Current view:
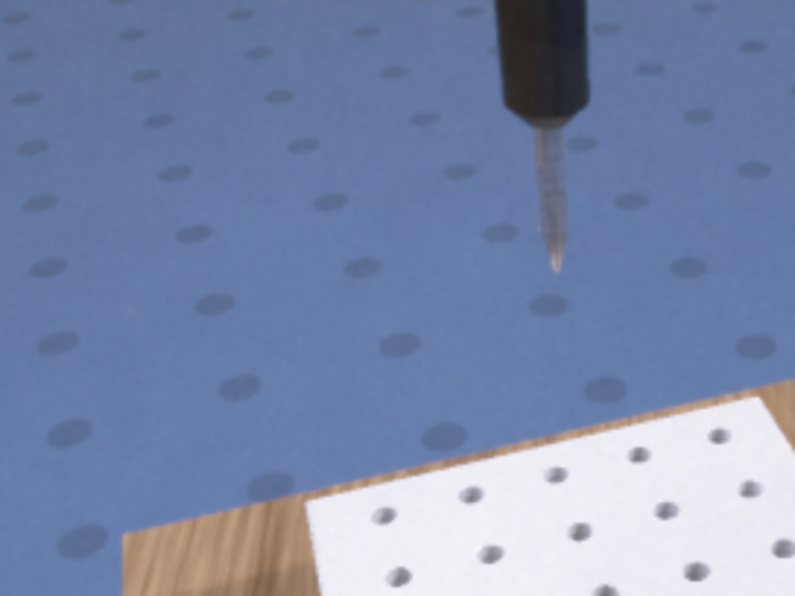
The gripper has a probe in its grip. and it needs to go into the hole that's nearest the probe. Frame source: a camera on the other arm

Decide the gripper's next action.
Swing the probe's top 2° left, pivoting on its lower end. Move the probe 0.7 mm left and 1.9 mm to the far side. Then slide it straight in.
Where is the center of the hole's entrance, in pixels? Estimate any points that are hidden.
(579,530)
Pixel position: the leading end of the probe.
(556,271)
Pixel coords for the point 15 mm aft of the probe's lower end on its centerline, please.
(548,136)
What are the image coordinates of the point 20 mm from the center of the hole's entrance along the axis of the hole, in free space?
(565,413)
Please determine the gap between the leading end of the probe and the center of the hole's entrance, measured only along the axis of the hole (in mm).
40.8
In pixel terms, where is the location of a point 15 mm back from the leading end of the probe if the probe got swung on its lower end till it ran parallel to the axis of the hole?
(542,137)
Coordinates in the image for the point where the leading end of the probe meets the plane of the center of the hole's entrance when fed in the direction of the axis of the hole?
(585,540)
